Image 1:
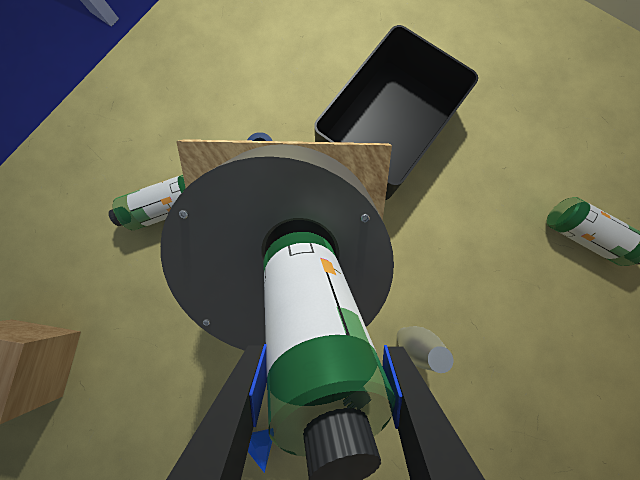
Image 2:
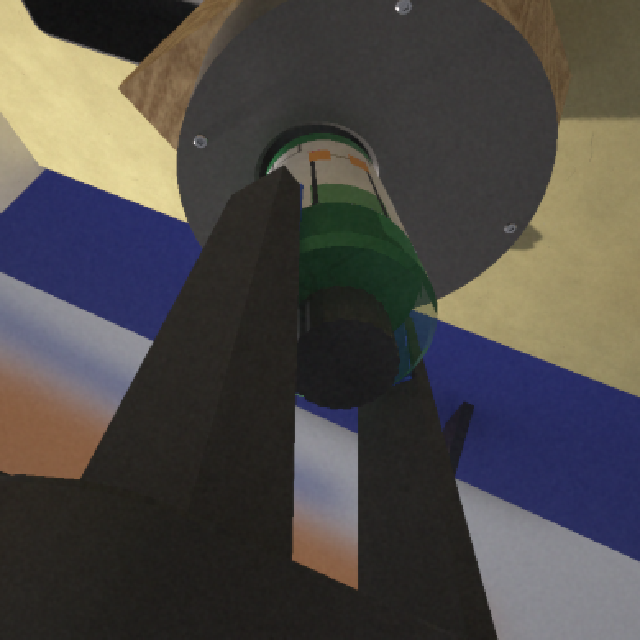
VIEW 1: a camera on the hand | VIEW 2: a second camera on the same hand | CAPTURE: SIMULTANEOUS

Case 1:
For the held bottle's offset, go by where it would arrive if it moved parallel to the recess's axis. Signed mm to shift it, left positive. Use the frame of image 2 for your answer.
1.1 mm

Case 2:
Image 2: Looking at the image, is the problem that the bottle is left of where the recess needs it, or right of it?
It's right of it.

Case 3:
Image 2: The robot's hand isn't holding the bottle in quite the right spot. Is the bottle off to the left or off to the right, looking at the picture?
It's off to the right.

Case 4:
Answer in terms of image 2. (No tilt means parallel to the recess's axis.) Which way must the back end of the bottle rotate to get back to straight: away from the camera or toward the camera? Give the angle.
Away from the camera, 13.0°

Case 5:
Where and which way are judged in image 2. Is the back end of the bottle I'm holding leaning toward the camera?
Yes.

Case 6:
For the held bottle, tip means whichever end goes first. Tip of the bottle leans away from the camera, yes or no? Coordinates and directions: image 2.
Yes
